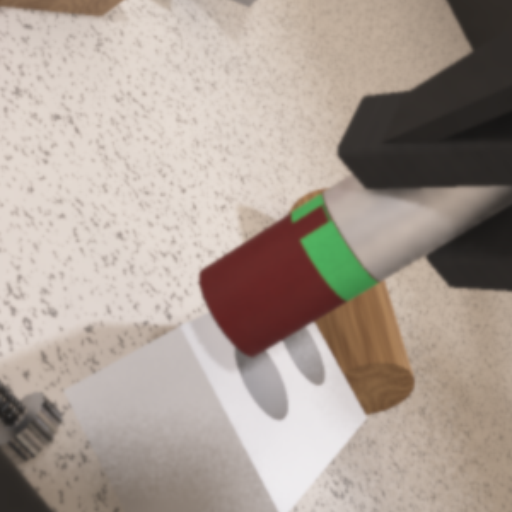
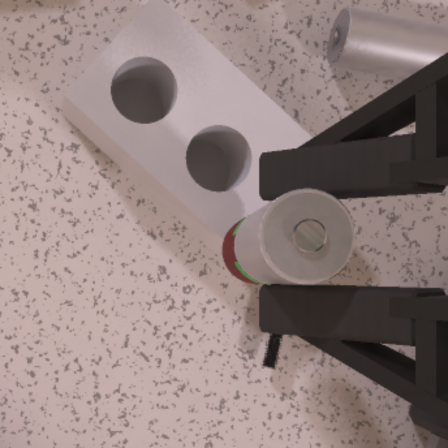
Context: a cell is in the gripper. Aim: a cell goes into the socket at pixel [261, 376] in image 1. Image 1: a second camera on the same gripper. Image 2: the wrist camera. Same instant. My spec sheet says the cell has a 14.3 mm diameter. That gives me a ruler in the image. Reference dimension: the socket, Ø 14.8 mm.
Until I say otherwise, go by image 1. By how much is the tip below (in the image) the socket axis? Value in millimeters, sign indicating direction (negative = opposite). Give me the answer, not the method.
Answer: -10.6

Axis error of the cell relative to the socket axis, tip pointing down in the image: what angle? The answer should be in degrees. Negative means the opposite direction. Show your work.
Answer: Tip at (226, 313)
30 mm back along its center line: (411, 199)
If it were straight, that would be at (414, 211)
The difference has a component of 12.7 px up in the image
At about 7.72 px/mm, that's 12.7 / 7.72 = 1.6 mm
Its tail end leans asin(1.6 / 30) = 3° that way, so its tip points down in the image
Final answer: 3

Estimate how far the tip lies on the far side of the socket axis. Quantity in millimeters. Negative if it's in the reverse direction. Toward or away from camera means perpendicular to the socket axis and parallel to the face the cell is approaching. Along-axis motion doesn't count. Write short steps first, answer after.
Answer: Image 1: tip at (226, 313), socket at (261, 376)
Image 2: tip at (255, 250), socket at (218, 158)
Let g be the gap along the axis, d the offset away from image 1's camera, and s the offset downward in image 1
s ≈ -10.6 mm
In image 1 it looks -0.4 mm out along the axis: 0.92 g + 0.39 d + 0.01 s = -0.4
In image 2 it looks 20.8 mm across the axis (down is positive): -0.96 d - 0.28 s = 20.8
Solving: g = 7.6 mm, d = -18.6 mm
Final answer: -18.6

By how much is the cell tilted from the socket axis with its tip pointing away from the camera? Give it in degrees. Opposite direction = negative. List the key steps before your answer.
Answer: If it were straight, the cell would be seen about 67° from end-on
It's seen about 73° from end-on
Its tail end leans 73 - 67 = 6° farther from the camera, so its tip points closer to the camera
Final answer: -6
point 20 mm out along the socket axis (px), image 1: (370, 321)
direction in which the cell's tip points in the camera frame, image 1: [-0.80, 0.53, 0.28]
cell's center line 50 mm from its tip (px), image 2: (307, 236)
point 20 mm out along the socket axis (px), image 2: (241, 145)
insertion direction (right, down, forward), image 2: [-0.06, 0.00, 1.00]
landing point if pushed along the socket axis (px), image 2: (246, 250)
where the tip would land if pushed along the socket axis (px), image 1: (183, 337)

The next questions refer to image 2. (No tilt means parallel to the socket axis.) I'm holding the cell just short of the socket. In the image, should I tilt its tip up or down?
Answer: Up

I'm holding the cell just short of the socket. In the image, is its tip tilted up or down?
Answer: Down

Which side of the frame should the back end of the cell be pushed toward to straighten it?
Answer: Right

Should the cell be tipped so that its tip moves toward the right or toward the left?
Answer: Its tip should move toward the left.

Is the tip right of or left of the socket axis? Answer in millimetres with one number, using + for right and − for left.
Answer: 6.2
